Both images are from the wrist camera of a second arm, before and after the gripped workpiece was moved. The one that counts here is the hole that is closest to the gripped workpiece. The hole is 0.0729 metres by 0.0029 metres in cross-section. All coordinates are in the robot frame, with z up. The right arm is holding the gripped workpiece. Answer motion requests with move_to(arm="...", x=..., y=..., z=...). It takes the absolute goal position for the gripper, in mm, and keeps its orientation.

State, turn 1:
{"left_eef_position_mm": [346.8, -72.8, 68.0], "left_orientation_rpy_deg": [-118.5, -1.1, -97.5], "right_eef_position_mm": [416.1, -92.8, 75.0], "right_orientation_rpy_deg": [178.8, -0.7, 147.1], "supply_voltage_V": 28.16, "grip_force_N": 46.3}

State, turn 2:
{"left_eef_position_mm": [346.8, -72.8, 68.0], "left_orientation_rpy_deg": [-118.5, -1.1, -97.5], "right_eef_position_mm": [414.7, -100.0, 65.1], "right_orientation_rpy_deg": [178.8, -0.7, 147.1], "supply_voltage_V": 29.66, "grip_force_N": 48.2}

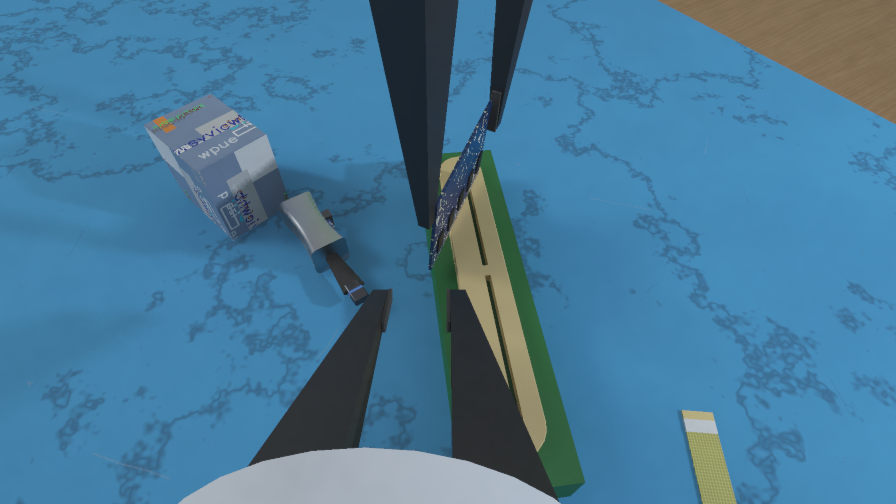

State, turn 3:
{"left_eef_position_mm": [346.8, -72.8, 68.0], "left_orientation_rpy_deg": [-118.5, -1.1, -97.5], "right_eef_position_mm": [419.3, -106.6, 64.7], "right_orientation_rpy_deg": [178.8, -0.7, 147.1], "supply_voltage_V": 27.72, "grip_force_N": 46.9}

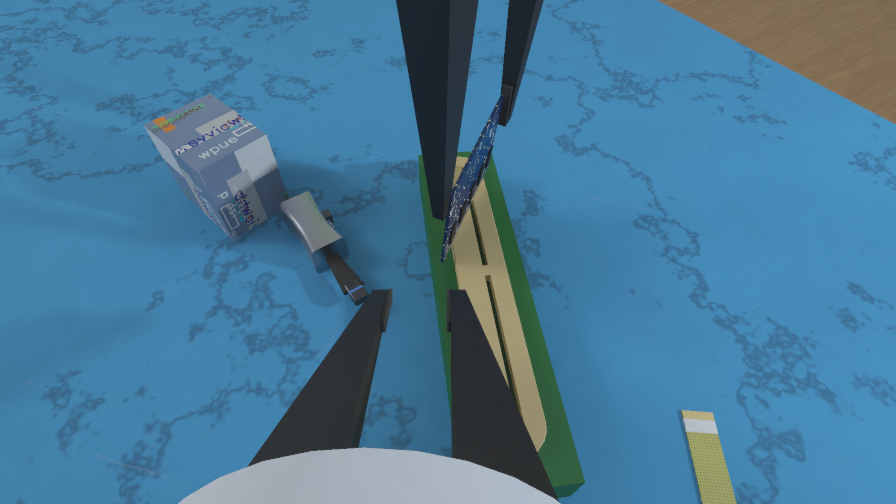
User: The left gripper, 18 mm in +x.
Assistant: move_to(arm="left", x=364.8, y=-72.8, z=68.0)
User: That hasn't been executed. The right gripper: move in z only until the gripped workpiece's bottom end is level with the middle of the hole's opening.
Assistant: move_to(arm="right", x=419.3, y=-106.6, z=62.5)
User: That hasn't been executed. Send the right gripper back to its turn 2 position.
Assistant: move_to(arm="right", x=414.7, y=-100.0, z=65.1)
